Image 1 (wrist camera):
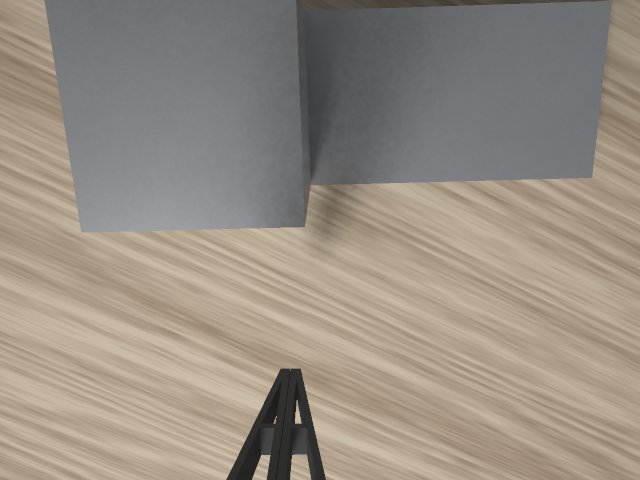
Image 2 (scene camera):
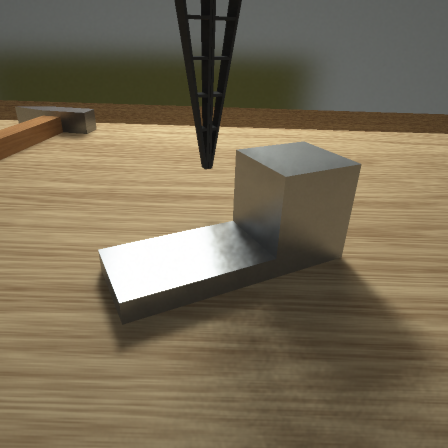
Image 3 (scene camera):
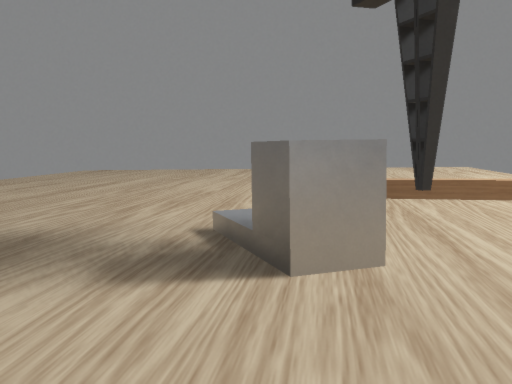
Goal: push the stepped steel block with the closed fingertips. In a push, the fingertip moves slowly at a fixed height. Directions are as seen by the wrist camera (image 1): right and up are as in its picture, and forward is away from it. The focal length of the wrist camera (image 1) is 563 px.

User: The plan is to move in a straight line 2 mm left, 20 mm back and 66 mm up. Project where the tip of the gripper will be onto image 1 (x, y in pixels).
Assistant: (278, 100)

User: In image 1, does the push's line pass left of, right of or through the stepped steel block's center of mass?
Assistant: Through it

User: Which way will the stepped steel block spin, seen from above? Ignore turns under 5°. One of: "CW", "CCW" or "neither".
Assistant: neither
